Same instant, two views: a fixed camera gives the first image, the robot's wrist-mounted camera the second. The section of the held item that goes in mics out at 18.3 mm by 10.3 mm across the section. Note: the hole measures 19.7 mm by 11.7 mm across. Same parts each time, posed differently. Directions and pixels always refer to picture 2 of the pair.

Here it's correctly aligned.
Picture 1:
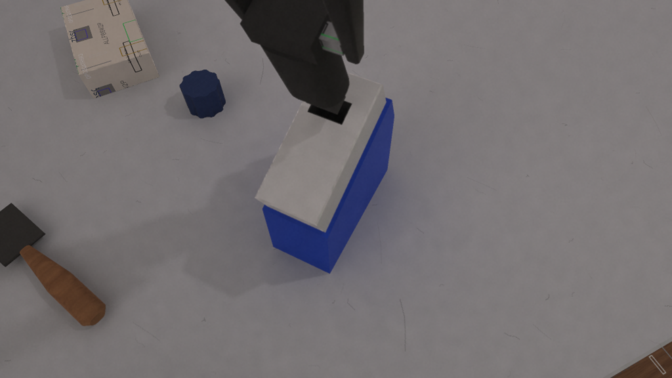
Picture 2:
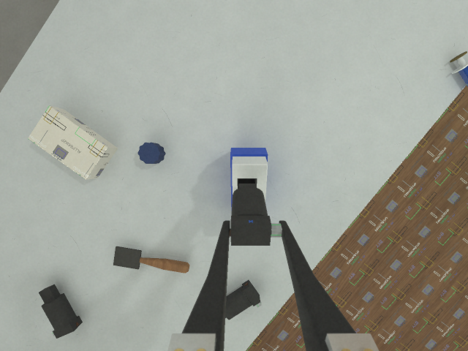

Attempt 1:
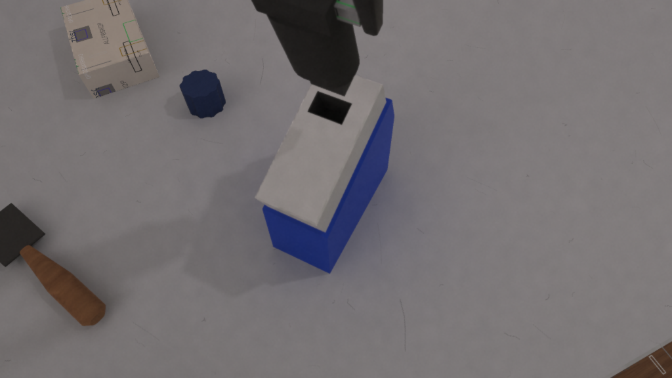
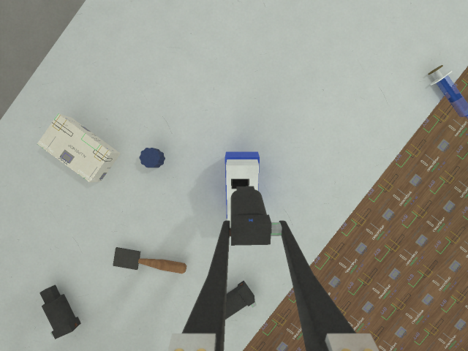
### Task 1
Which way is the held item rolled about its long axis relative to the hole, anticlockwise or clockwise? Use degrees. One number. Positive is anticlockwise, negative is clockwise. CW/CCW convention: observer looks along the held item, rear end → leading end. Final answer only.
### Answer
0

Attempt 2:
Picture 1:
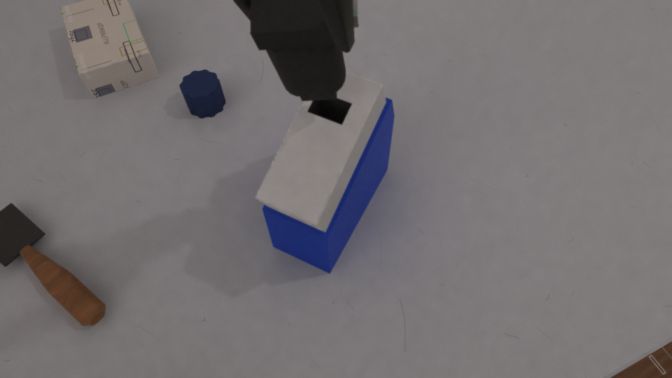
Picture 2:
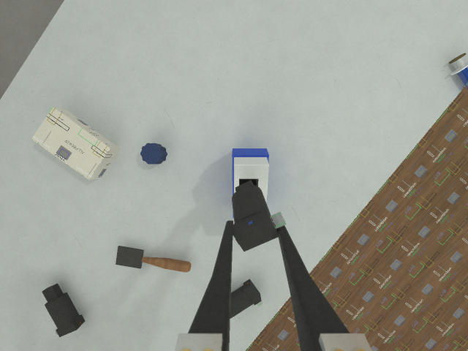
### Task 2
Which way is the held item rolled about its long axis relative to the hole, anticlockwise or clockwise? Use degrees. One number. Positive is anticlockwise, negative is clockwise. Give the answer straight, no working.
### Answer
26

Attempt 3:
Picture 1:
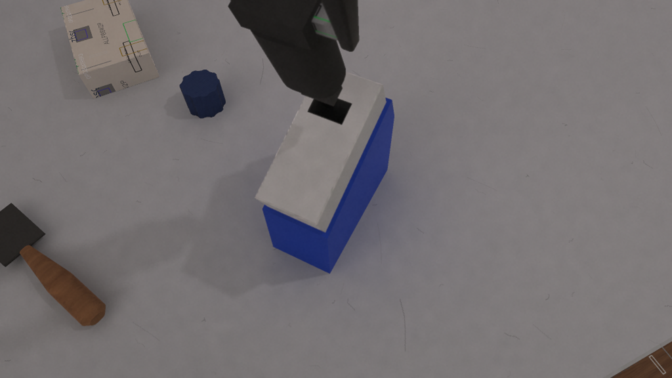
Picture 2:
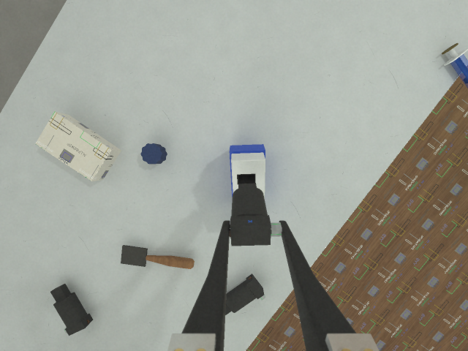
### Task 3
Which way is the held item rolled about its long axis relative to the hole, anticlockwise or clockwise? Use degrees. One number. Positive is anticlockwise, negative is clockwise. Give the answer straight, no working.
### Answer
0

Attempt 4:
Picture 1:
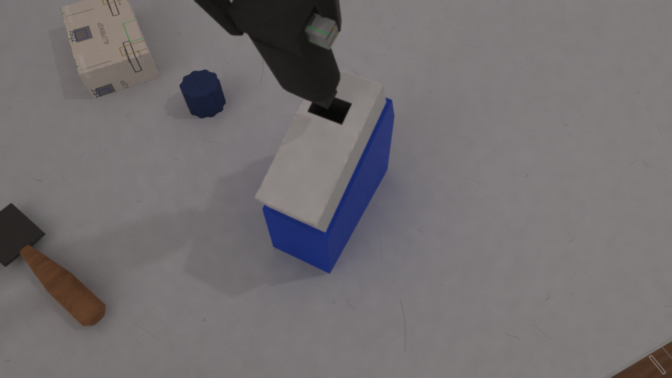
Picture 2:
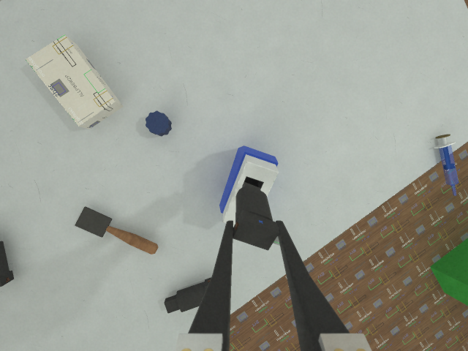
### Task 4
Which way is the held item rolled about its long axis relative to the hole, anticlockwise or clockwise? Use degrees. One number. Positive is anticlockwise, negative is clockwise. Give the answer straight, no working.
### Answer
-3
